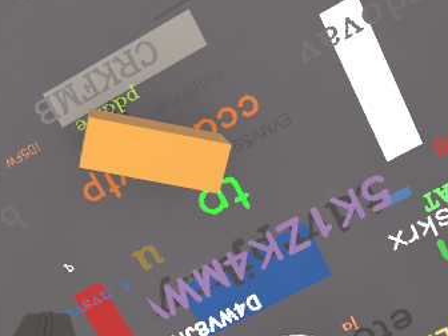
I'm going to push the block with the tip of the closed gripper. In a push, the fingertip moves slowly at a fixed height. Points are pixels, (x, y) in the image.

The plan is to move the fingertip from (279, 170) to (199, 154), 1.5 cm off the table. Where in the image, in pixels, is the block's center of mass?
(152, 149)

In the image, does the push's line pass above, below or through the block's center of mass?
Through it

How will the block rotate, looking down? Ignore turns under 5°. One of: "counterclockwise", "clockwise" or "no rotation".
no rotation
